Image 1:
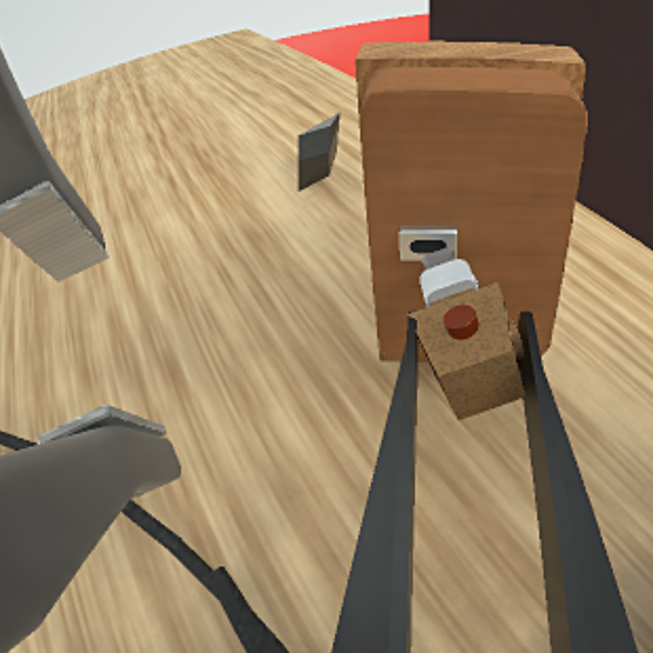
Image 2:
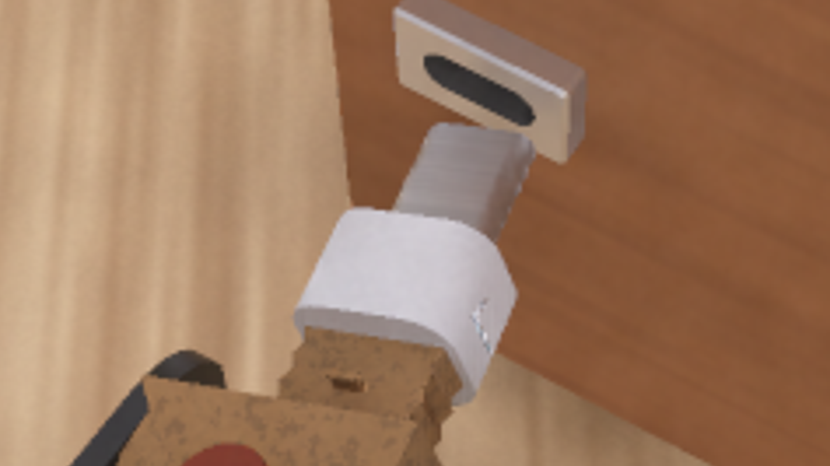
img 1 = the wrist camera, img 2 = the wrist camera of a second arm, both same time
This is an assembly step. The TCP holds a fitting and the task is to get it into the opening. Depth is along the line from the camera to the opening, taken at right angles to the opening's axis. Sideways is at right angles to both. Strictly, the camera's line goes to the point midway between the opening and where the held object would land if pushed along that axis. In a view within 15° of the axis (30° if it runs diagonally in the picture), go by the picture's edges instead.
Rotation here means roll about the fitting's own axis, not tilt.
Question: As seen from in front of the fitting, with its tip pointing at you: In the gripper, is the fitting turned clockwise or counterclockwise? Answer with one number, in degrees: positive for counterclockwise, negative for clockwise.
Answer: -17
